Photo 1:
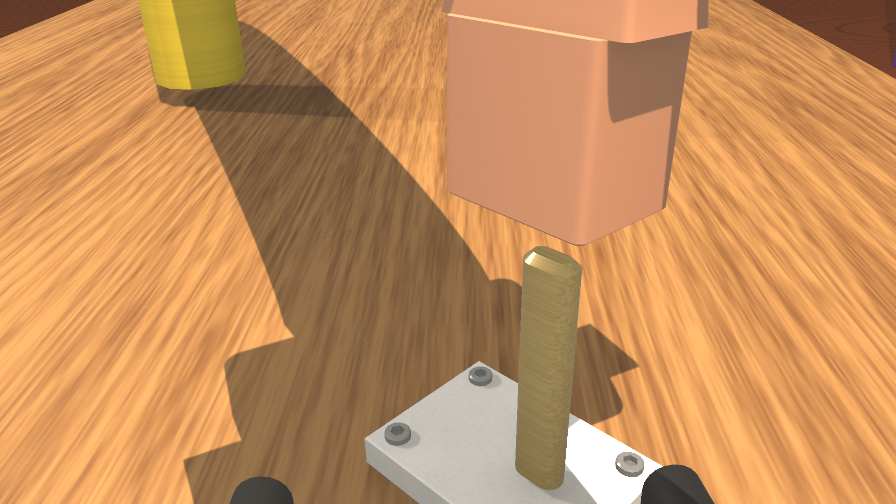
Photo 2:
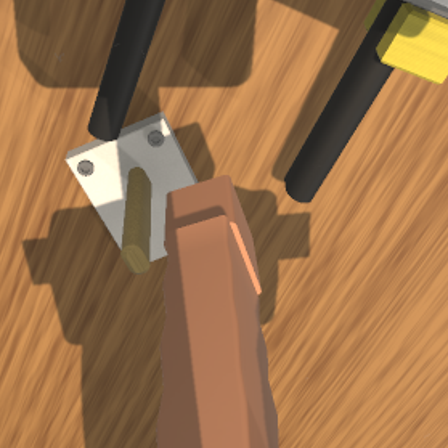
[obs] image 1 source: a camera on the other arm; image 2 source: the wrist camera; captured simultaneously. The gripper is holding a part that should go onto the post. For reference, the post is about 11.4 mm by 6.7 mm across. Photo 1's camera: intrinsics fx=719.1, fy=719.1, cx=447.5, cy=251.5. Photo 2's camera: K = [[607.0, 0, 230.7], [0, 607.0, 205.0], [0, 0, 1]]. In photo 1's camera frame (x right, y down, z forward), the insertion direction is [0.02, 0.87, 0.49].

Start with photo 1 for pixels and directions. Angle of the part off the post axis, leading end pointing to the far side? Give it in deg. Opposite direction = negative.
-3
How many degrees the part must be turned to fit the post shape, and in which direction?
4° counterclockwise
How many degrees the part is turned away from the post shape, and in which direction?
4° clockwise
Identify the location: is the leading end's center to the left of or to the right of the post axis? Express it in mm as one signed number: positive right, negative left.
-0.4
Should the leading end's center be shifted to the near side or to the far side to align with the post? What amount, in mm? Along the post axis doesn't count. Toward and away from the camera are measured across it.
38.4 mm to the far side
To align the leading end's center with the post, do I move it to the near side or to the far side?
Far side
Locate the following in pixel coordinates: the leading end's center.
(553, 199)
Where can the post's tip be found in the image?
(552, 254)
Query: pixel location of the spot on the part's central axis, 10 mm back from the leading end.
(559, 112)
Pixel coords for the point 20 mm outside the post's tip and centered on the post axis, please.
(559, 148)
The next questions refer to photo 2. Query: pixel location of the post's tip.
(135, 263)
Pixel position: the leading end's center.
(210, 217)
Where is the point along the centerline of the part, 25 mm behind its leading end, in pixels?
(215, 285)
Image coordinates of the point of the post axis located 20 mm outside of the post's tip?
(132, 305)
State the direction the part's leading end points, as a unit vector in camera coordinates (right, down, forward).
[-0.07, -0.53, 0.84]
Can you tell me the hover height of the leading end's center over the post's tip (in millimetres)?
28.6
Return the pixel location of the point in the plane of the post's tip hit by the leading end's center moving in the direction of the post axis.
(203, 163)
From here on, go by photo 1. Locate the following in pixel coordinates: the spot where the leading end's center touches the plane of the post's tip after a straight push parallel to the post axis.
(541, 397)
